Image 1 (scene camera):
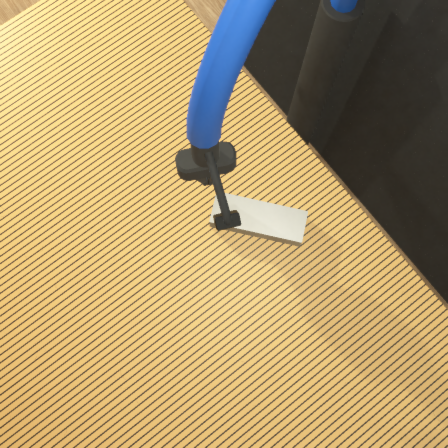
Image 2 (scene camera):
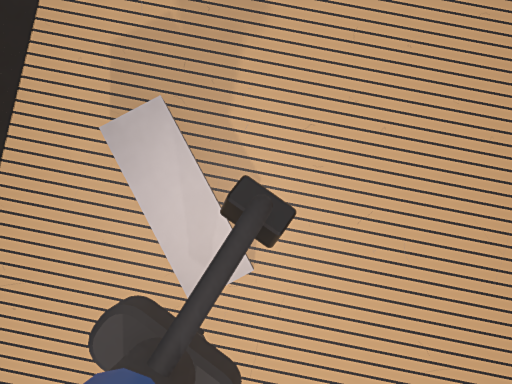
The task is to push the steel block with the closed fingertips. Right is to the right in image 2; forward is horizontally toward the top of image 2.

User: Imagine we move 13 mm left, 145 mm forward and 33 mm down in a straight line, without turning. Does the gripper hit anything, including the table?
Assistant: Yes
